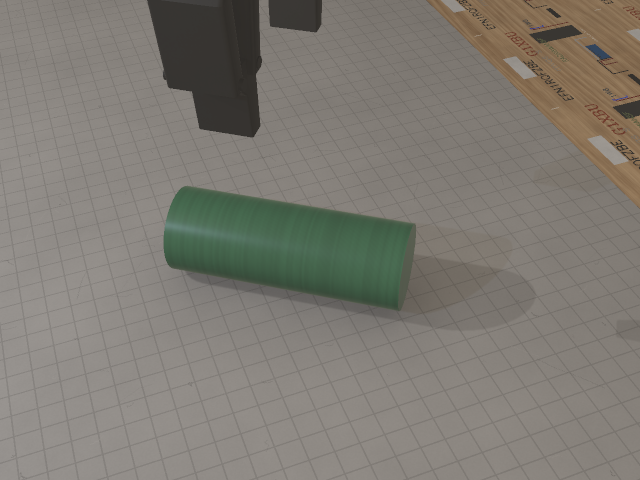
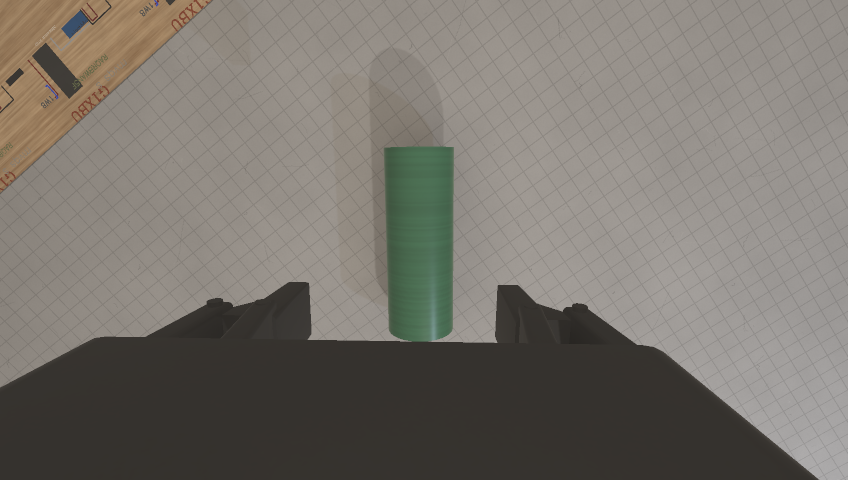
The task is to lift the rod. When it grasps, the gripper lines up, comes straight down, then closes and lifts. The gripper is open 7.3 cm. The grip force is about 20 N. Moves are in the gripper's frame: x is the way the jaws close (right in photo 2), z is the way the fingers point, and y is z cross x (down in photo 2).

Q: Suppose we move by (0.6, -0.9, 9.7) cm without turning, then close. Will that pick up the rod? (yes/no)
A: yes

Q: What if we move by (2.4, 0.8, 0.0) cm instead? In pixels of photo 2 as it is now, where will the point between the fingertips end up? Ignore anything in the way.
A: (464, 331)

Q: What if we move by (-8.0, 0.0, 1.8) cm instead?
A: (223, 292)
